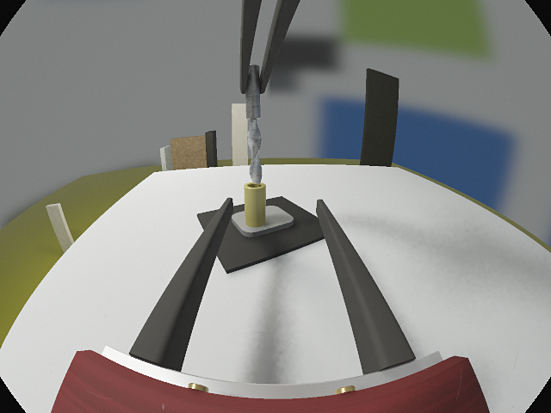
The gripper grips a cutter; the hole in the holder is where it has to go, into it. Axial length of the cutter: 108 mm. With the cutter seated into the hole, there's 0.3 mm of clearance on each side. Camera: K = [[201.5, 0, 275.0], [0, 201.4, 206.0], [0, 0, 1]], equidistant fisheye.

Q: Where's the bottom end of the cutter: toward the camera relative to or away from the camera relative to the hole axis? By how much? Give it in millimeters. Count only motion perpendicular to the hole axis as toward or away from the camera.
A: Can't tell exactly from this view: somewhere between 5 mm toward and 8 mm away. I'd look again from closer, or from another side.
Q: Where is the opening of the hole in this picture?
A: (254, 185)
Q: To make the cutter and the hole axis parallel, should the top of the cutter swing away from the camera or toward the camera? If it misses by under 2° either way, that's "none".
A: away
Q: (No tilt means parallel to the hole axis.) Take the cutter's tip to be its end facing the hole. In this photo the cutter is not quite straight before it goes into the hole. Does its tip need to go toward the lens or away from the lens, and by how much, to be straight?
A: Toward the lens, 4°
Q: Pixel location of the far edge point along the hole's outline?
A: (254, 183)
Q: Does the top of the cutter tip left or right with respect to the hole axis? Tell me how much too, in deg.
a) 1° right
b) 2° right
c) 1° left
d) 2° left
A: d
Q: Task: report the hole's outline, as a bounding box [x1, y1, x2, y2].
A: [248, 183, 261, 187]
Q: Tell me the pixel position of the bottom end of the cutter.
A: (256, 182)
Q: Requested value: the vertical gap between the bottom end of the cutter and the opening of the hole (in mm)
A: 3
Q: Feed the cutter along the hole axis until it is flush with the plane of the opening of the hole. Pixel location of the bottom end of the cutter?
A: (256, 185)
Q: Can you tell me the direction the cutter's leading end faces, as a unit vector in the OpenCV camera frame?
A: [0.01, 0.88, 0.48]
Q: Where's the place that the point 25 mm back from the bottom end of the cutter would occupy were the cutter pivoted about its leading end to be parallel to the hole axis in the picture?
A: (256, 156)
